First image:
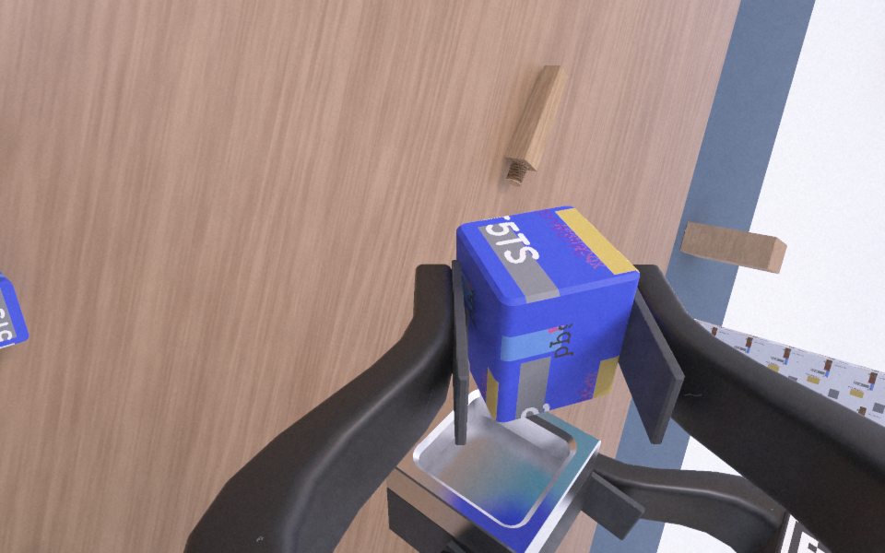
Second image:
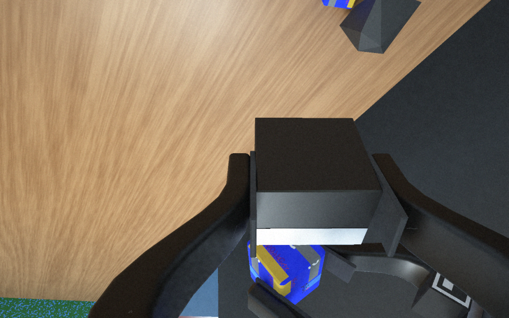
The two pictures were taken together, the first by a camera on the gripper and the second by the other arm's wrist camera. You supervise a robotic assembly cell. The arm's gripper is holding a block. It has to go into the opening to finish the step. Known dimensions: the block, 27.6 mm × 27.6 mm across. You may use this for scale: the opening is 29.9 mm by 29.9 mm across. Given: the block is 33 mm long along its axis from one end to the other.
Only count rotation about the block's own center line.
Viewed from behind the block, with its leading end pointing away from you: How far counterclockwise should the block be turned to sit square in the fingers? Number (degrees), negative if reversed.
-17
